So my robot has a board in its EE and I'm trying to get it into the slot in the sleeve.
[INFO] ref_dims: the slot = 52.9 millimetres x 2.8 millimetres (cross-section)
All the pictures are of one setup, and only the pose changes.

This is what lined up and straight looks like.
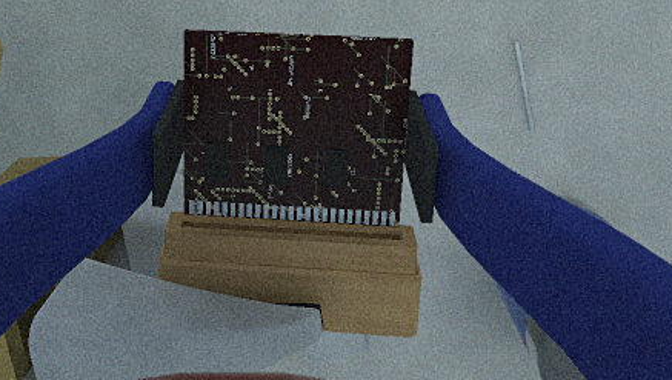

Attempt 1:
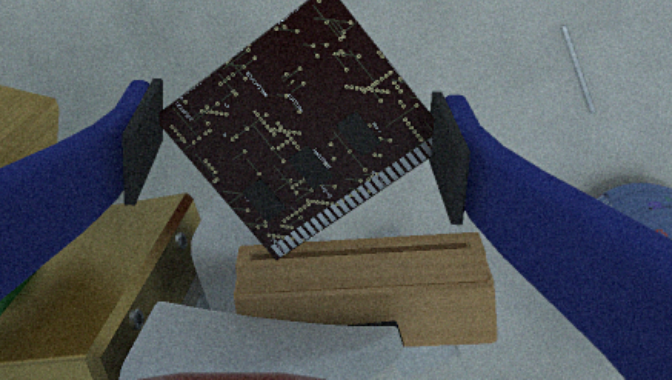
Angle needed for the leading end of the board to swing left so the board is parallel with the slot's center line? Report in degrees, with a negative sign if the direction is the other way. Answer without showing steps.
32
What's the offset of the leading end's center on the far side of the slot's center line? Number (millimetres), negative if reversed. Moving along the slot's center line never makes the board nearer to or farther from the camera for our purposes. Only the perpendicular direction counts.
-3.5
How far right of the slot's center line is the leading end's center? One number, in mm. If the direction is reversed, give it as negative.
2.4
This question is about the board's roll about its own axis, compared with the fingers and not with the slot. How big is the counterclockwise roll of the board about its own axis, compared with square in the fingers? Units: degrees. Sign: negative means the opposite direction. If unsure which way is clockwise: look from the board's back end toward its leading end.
-1
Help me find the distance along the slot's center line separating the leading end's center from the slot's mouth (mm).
14.7 mm

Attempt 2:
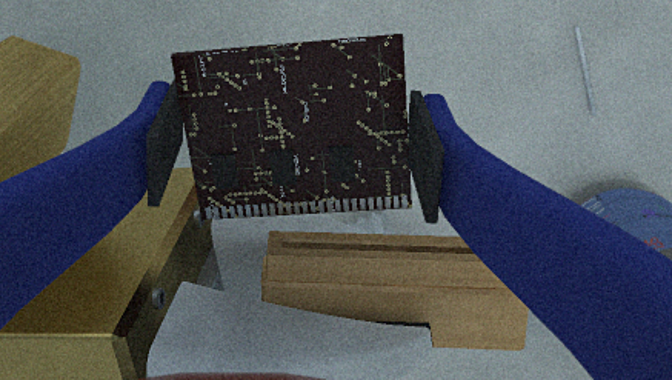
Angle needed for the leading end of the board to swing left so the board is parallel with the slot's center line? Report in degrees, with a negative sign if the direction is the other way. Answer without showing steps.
5
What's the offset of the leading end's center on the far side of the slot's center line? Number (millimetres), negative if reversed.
3.8
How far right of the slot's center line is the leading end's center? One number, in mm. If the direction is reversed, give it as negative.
-21.2
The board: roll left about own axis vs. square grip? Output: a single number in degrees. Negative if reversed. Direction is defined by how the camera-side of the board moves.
-1
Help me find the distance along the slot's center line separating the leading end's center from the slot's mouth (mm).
5.4 mm

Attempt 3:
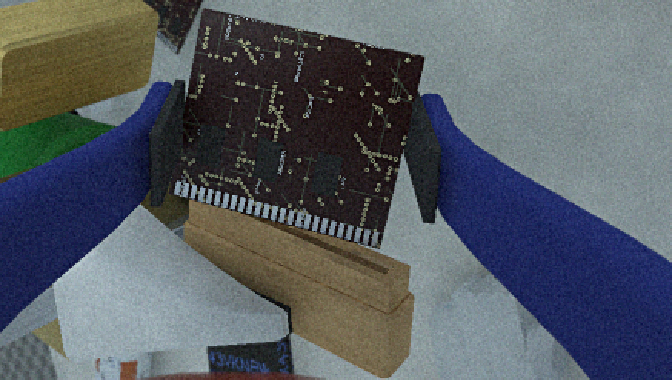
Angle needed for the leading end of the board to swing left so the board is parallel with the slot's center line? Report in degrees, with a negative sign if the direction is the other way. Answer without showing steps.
-9
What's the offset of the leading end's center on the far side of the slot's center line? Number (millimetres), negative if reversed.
-6.1
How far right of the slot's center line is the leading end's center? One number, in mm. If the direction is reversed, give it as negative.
-4.7
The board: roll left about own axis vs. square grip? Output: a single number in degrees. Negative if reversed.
6
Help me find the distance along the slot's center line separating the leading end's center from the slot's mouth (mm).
5.8 mm

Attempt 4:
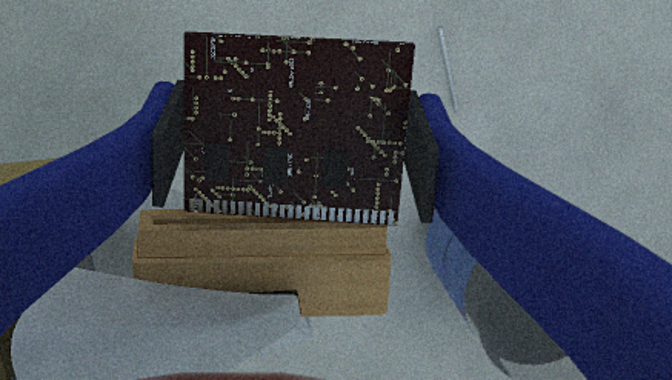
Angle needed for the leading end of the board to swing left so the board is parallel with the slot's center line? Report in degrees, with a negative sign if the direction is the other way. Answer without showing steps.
0
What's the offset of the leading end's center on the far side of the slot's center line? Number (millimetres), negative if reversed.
-0.6
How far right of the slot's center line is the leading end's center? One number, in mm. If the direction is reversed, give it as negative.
6.6
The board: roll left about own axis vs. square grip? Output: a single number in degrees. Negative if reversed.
0
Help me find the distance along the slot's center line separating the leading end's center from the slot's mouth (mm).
1.1 mm

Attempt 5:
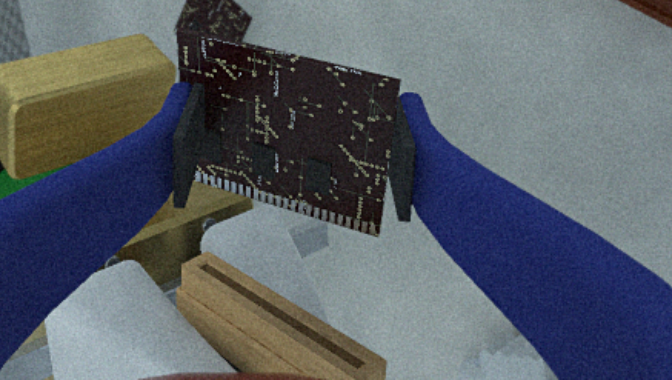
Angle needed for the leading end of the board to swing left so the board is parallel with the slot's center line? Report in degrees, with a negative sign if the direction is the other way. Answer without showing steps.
0
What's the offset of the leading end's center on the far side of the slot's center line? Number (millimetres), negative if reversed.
10.1
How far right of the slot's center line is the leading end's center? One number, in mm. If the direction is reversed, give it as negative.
0.3
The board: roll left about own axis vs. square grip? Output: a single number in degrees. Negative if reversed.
18
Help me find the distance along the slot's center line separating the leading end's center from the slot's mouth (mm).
22.9 mm

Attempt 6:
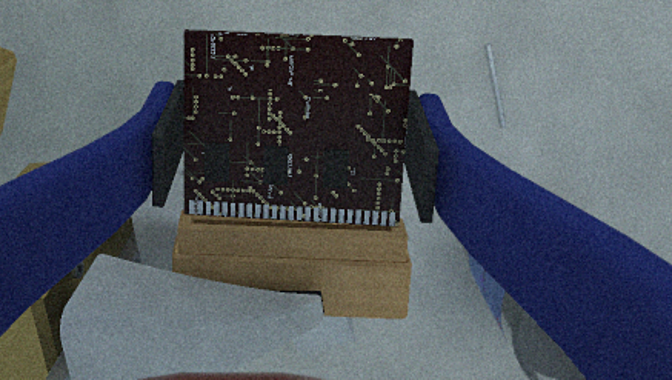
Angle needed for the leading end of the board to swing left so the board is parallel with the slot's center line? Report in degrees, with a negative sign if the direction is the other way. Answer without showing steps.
0
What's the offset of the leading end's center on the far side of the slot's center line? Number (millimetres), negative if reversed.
-16.5
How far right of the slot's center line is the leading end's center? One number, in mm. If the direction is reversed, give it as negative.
-0.4
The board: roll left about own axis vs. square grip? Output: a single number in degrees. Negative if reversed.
0
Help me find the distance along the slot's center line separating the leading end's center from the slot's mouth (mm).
10.8 mm
